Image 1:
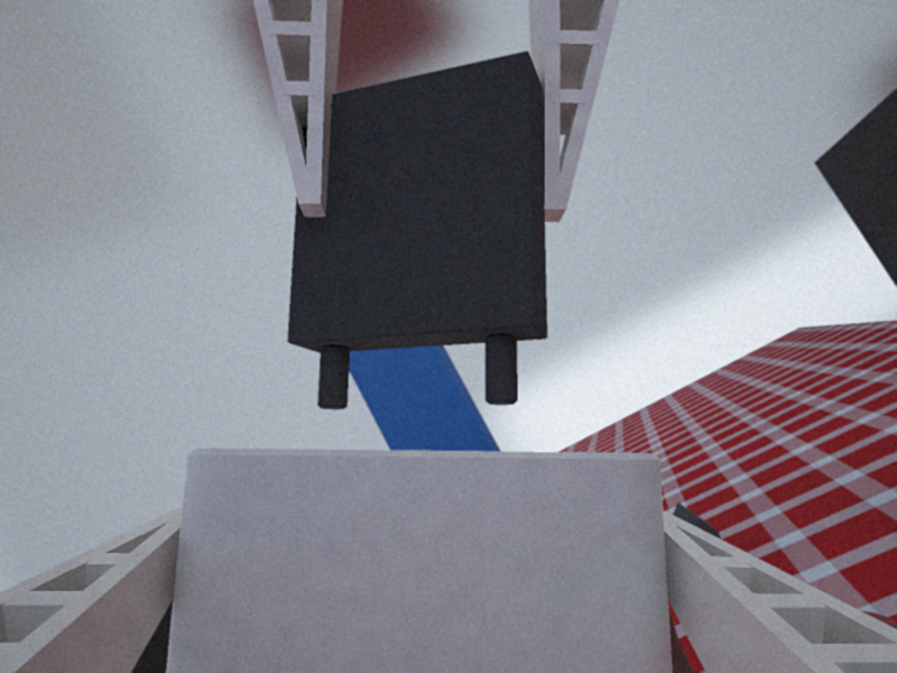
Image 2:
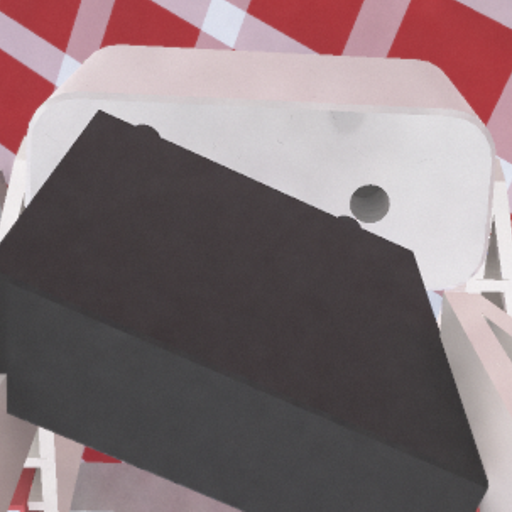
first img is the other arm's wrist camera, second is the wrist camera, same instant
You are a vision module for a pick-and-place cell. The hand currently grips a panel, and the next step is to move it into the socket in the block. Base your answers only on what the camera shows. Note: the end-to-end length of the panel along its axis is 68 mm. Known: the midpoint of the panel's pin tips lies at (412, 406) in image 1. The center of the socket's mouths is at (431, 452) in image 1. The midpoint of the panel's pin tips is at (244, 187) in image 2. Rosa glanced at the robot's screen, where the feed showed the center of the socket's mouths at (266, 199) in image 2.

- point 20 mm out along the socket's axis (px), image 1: (432, 345)
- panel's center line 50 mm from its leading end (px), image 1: (417, 168)
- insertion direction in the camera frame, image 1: [-0.01, 0.98, -0.20]
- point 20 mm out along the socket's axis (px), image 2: (264, 245)
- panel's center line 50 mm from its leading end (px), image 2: (226, 340)
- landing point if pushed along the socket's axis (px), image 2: (246, 169)
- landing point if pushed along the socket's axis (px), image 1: (411, 453)

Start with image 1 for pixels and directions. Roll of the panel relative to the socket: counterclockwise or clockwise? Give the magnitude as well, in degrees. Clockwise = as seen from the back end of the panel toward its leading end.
clockwise, 23 degrees

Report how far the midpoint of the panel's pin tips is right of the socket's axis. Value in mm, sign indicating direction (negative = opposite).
-3.6

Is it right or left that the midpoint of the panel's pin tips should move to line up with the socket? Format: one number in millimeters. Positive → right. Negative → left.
3.6

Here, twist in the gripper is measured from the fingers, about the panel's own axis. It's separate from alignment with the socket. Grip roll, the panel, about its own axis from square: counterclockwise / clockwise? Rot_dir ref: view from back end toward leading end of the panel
clockwise

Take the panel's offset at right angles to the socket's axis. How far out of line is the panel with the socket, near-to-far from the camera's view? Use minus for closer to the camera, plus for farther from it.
+5.1 mm

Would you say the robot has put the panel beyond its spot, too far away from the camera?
Yes

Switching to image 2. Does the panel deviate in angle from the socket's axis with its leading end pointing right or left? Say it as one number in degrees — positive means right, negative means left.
0

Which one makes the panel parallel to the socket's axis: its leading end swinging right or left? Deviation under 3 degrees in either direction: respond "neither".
neither

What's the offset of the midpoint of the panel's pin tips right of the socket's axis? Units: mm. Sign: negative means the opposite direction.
-3.8

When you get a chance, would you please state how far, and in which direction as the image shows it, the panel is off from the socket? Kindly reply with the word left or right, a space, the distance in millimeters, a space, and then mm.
left 3.8 mm

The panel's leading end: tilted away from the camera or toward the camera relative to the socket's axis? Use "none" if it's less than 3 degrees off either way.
none
